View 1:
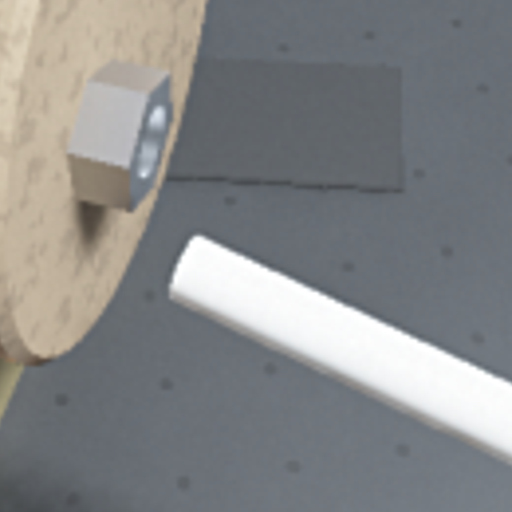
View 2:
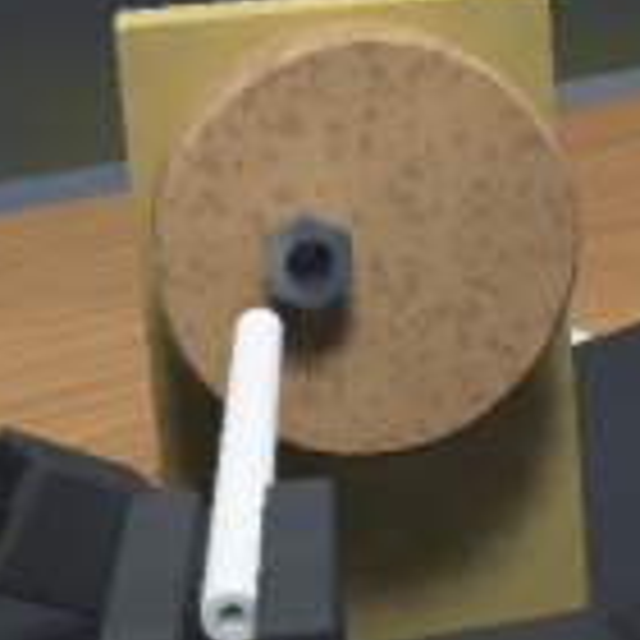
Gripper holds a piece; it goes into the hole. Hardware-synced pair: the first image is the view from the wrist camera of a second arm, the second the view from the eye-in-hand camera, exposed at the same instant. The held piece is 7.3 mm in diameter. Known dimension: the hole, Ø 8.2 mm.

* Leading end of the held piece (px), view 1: (183, 267)
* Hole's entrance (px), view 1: (151, 142)
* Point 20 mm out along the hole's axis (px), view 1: (330, 185)
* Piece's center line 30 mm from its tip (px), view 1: (443, 392)
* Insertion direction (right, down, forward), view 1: [-0.93, -0.22, 0.29]
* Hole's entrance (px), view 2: (310, 263)
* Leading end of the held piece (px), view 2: (259, 330)
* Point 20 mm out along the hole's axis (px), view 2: (324, 296)
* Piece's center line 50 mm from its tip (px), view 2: (243, 504)
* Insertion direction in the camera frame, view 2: [-0.20, -0.11, 0.97]
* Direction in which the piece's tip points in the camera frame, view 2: [-0.09, -0.26, 0.96]
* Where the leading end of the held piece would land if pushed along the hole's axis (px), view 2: (256, 319)
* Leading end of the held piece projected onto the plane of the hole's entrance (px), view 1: (126, 252)
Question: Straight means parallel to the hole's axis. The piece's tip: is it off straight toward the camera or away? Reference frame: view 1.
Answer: Toward, by 3°.
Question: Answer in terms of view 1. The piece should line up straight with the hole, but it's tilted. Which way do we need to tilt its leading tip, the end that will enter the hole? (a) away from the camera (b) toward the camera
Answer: a
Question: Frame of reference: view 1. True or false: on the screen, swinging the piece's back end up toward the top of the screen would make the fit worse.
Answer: False
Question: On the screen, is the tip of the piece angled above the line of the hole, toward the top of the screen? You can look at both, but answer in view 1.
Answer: Yes
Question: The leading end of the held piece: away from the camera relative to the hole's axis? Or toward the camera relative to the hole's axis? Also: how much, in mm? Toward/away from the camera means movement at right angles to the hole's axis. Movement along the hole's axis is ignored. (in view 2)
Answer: Away, 6 mm
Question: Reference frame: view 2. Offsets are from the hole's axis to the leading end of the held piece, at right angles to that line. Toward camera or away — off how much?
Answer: 6 mm away from the camera.
